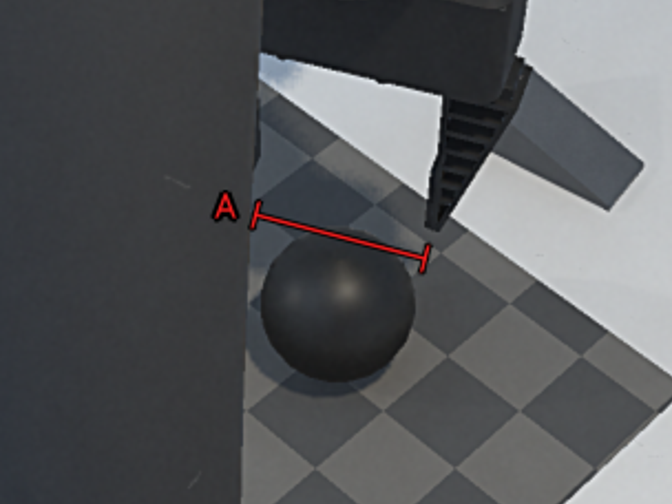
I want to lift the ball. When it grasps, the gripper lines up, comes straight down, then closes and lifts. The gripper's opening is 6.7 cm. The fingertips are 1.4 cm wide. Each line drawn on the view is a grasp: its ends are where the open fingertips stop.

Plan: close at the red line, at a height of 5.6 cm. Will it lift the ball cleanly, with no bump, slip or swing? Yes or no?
No
